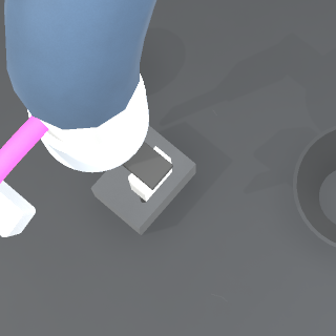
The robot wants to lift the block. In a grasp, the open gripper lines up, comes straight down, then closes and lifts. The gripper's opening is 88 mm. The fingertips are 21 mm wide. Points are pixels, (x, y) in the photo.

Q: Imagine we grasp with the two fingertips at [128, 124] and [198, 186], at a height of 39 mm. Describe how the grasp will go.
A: The fingers miss it, and close on air.
